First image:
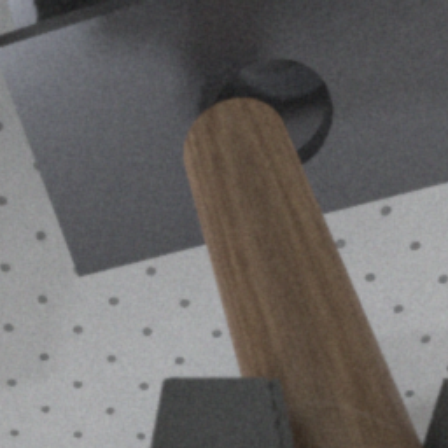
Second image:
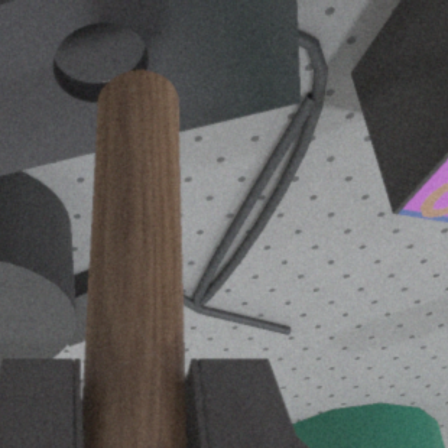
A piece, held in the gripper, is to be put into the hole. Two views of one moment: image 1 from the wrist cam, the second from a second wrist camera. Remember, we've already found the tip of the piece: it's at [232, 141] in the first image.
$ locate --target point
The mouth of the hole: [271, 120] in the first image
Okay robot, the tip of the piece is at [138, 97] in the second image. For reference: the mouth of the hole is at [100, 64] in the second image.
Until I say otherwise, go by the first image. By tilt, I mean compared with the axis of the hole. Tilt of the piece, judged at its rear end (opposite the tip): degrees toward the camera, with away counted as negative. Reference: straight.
-4°
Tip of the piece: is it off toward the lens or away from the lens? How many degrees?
Toward the lens, 4°
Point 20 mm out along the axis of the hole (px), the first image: [287, 183]
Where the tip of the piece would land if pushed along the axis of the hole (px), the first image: [228, 116]
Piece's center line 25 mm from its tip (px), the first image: [265, 237]
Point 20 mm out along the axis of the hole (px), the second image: [106, 141]
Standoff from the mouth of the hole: 0.0085 m
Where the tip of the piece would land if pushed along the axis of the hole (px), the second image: [134, 66]
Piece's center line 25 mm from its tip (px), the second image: [136, 195]
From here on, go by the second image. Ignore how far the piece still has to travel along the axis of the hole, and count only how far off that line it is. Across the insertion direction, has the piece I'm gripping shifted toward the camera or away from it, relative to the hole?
It has shifted away from the camera.
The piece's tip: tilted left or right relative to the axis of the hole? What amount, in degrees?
5° right
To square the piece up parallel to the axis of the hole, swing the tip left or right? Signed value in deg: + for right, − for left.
-5
